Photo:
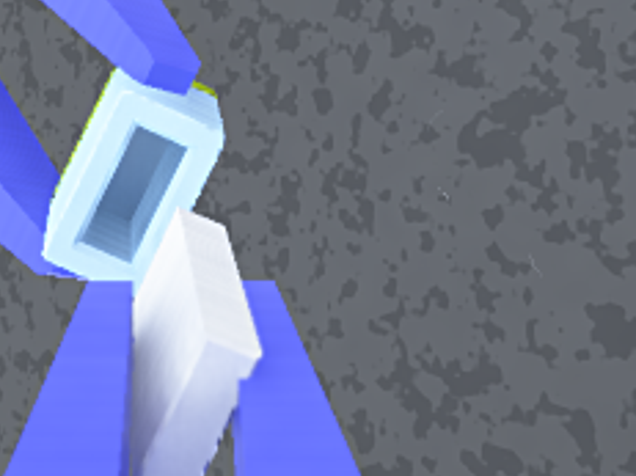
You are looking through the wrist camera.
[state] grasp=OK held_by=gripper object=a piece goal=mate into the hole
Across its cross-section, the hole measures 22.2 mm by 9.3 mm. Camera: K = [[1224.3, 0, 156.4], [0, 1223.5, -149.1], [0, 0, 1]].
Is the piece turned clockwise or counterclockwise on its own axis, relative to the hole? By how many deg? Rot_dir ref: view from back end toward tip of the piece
Counterclockwise, 1 degree
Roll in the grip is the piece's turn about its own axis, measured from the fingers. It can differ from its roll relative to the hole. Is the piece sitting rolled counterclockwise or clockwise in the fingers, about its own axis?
Clockwise
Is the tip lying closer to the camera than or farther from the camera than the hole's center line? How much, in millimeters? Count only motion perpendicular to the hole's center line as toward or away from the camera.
Farther, 3.5 mm
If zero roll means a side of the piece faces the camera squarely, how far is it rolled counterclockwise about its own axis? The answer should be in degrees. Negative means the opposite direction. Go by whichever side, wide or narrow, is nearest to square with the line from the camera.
-34
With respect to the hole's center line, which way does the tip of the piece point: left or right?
Left
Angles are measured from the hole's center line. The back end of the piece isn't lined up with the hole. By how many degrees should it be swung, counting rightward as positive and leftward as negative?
-2°
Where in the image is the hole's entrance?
[133, 197]
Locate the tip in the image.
[172, 275]
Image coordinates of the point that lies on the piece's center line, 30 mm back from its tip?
[191, 386]
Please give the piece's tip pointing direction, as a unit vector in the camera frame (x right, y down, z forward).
[-0.07, -0.11, 0.99]
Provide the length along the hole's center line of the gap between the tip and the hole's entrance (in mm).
21.7 mm
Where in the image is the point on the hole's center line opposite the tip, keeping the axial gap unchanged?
[134, 255]
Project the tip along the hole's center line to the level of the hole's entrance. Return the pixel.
[167, 215]
